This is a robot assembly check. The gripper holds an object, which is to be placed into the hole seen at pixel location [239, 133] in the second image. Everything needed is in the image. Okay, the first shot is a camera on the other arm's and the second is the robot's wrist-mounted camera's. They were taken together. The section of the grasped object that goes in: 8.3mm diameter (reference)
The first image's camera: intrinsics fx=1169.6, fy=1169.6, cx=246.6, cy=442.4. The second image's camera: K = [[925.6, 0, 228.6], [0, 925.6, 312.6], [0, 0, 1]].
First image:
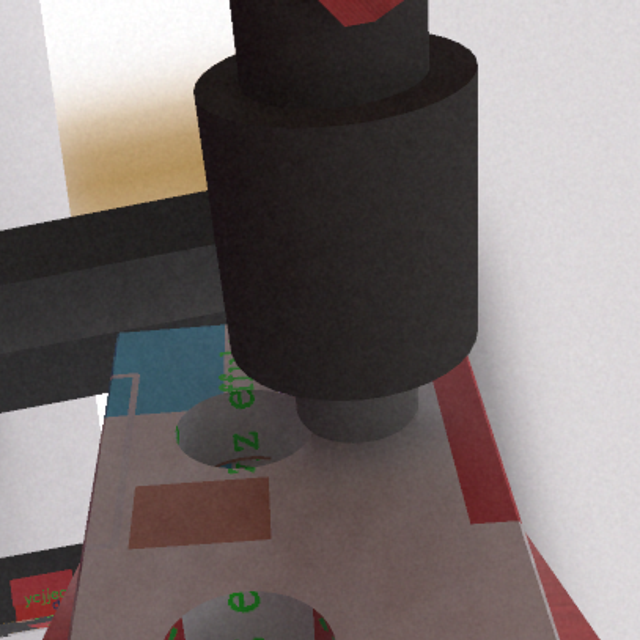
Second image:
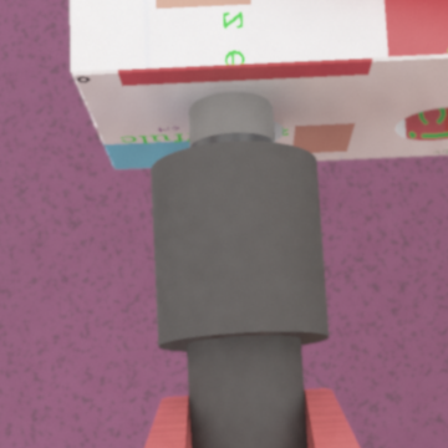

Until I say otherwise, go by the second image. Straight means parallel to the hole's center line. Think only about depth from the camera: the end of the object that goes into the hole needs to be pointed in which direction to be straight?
Away from the camera
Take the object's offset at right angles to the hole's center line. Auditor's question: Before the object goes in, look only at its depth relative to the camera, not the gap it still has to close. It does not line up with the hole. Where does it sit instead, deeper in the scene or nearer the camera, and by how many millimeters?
Nearer the camera, 7.8 mm
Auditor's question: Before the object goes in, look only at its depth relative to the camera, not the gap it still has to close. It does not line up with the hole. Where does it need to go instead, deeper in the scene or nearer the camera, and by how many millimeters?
Deeper in the scene, 7.8 mm
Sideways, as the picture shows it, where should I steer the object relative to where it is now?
Further right
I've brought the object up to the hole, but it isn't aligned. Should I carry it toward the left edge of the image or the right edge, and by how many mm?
The right edge, 0.8 mm
